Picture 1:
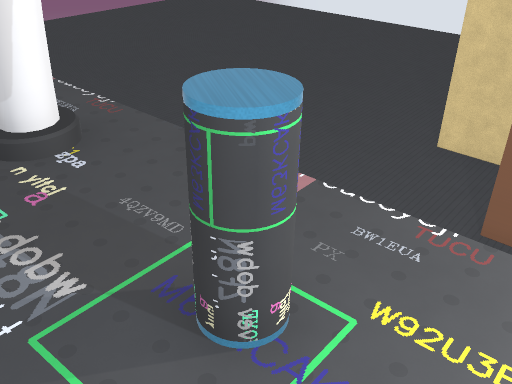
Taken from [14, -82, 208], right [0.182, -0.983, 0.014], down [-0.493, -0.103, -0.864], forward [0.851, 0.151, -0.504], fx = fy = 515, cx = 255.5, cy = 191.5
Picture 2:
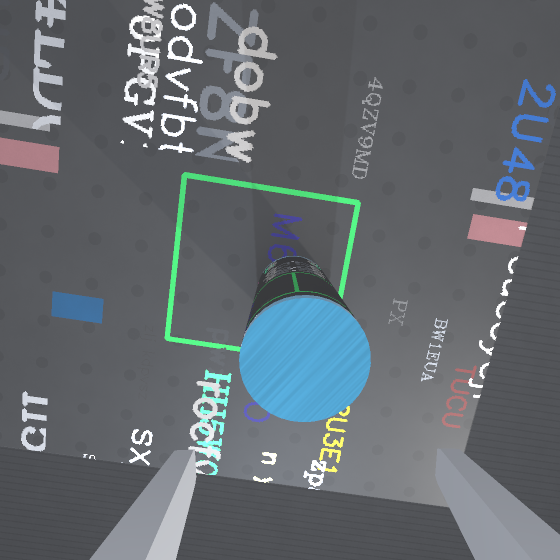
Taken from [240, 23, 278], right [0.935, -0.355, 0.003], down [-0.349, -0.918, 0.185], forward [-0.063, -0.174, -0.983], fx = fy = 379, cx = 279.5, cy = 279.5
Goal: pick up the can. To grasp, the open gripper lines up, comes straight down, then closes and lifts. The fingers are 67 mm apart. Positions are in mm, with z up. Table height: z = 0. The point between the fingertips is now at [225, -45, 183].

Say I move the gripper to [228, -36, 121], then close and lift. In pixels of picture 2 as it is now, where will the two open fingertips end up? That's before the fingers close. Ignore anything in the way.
[223, 348] and [377, 347]

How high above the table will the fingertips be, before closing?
121 mm

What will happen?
It's held firmly, and lifts cleanly.

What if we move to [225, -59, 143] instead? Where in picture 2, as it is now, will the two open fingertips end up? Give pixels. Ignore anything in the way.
[231, 422] and [403, 422]

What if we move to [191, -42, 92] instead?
[170, 362] and [299, 361]

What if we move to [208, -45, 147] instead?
[175, 414] and [354, 413]
